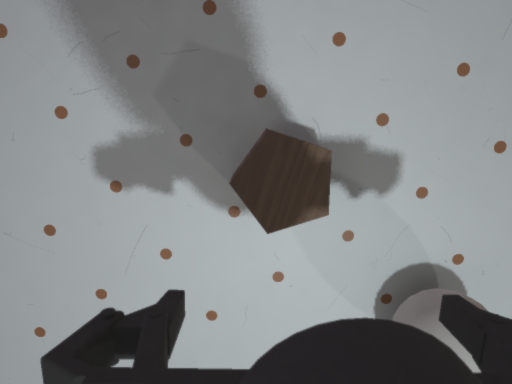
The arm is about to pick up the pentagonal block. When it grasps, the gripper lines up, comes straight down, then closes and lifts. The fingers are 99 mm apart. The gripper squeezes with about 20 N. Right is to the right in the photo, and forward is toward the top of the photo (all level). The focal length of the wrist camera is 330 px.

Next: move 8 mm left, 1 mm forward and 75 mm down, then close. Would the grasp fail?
Yes

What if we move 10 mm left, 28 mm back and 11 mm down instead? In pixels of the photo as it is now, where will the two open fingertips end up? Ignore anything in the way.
(170, 347) and (396, 350)

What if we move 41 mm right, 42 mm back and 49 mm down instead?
(280, 324) and (456, 326)

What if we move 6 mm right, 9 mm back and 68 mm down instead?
(218, 254) and (385, 257)
